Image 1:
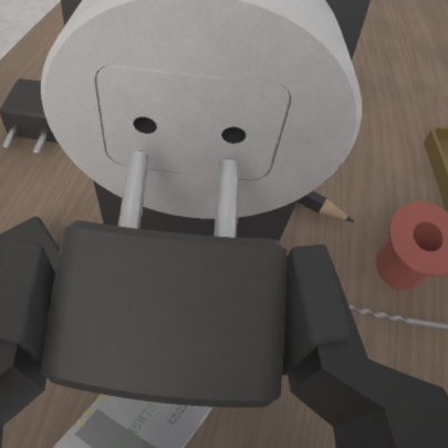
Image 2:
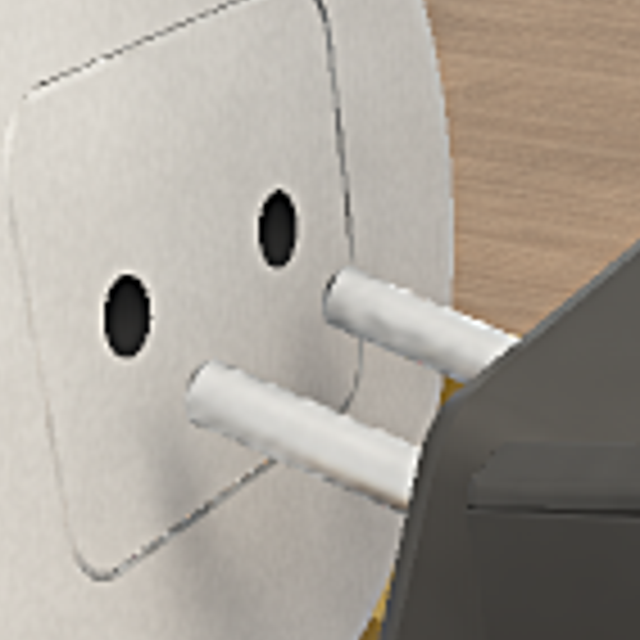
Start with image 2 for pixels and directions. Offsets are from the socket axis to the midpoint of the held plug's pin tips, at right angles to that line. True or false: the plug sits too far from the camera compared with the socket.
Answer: True
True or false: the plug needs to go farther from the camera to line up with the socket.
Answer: False
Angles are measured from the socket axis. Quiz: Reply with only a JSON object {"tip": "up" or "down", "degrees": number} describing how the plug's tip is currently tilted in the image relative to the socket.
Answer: {"tip": "up", "degrees": 16}
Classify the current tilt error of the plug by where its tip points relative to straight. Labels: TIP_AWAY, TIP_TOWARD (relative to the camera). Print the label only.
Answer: TIP_TOWARD
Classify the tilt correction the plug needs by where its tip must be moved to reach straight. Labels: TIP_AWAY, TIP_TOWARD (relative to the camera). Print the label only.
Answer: TIP_AWAY
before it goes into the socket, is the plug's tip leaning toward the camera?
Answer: yes
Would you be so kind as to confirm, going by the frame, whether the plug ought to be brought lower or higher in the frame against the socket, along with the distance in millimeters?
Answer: Higher, 4 mm
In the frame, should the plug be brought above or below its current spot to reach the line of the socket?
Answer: Above
